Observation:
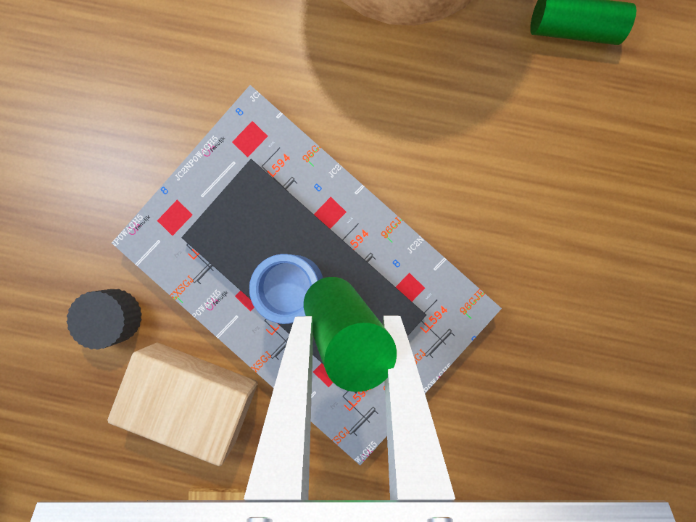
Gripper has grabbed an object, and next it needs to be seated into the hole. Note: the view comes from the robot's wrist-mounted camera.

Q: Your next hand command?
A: Swing the object's tail end 12° left and 13° up in the image, pivoting on its leading end. Move the object 19 mm left and 3 mm up in the image. Then slide it straight in.
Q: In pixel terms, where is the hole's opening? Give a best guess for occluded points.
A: (283, 289)
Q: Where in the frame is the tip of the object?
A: (330, 303)
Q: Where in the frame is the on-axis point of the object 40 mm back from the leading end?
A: (358, 353)
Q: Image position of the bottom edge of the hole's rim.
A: (283, 315)
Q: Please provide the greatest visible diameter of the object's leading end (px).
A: 55 px
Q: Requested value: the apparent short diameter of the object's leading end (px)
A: 51 px
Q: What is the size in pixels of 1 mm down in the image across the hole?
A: 2.5
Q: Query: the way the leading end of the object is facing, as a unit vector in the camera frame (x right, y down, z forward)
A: [-0.20, -0.24, 0.95]
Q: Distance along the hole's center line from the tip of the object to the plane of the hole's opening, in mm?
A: Hard to tell from nearly end-on: roughly 20 to 39 mm. A look from the side would settle it.
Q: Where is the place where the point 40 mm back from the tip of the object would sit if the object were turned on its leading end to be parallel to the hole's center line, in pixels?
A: (324, 318)
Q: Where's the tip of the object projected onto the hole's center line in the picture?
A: (273, 293)
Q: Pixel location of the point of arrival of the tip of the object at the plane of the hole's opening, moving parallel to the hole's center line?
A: (333, 297)
